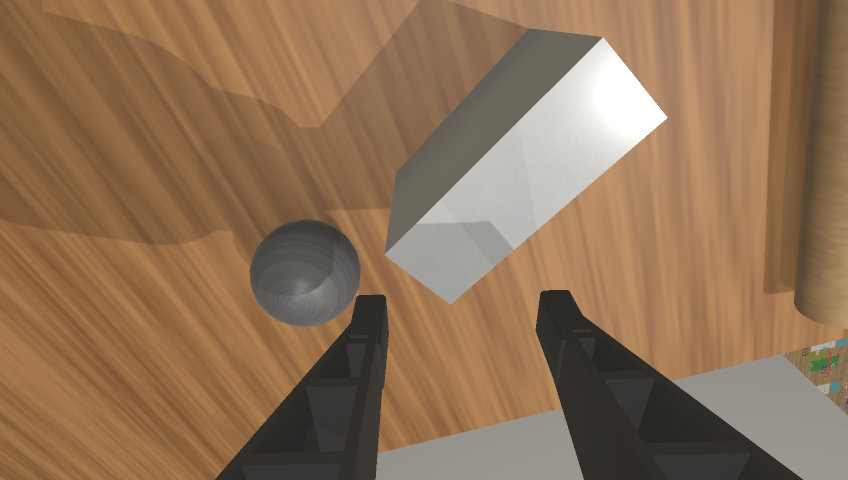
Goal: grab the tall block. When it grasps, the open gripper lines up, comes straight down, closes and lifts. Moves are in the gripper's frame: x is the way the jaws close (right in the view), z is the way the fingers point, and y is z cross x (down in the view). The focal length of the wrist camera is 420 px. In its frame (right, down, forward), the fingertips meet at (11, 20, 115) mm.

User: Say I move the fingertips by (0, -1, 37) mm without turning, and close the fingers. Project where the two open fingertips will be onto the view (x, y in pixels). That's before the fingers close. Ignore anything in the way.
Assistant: (393, 245) and (510, 242)

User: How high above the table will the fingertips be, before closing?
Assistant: 30 mm

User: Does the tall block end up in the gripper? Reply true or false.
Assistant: false

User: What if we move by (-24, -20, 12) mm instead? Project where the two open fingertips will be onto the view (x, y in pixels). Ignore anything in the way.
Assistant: (298, 231) and (446, 227)

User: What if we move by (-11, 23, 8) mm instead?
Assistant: (360, 359) and (489, 356)

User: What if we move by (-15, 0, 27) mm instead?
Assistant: (346, 265) and (470, 262)

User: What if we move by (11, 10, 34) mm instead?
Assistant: (426, 276) and (542, 273)
